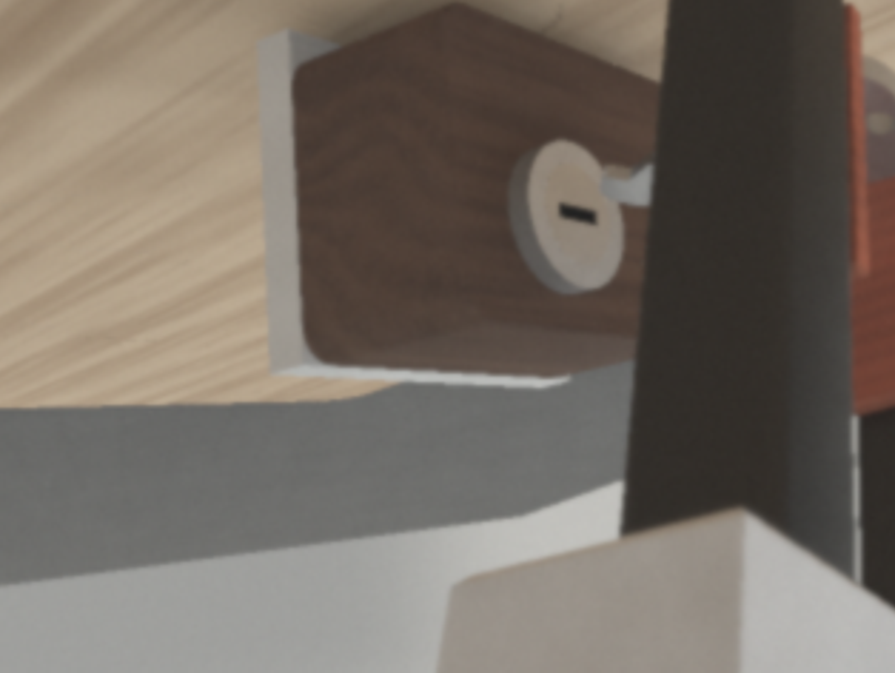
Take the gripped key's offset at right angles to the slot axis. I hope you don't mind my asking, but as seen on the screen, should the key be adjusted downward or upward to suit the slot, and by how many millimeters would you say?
Downward, 2 mm
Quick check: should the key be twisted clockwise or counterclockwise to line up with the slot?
counterclockwise
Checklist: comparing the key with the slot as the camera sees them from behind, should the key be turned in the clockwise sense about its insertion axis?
No
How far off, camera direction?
6 mm too close to the camera.
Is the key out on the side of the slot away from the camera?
No
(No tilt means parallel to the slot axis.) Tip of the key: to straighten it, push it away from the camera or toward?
Toward
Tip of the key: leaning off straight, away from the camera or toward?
Away
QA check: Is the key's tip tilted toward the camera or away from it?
The tip is tilted 5.6° away from the camera.
